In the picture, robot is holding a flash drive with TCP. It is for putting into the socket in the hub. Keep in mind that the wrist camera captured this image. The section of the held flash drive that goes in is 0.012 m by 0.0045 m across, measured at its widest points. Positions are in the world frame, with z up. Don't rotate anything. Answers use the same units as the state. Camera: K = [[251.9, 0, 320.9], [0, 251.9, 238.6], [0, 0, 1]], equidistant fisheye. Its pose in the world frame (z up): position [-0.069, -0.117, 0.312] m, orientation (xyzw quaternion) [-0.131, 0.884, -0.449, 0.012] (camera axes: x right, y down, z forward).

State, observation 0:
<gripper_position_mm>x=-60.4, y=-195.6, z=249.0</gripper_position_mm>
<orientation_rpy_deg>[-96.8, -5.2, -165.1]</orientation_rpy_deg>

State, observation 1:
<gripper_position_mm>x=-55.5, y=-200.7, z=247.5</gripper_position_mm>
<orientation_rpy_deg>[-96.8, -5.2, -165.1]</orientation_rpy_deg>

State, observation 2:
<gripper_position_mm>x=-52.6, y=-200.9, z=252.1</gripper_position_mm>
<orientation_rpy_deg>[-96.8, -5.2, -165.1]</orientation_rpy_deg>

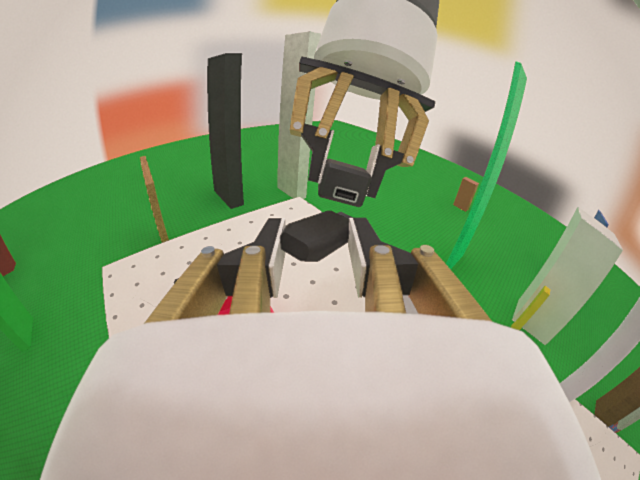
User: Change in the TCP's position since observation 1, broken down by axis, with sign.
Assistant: x=2.9, y=-0.2, z=4.6
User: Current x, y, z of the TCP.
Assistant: x=-52.6, y=-200.9, z=252.1
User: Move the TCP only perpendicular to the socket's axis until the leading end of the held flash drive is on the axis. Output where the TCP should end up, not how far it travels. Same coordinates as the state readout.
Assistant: x=-52.1, y=-201.9, z=258.2
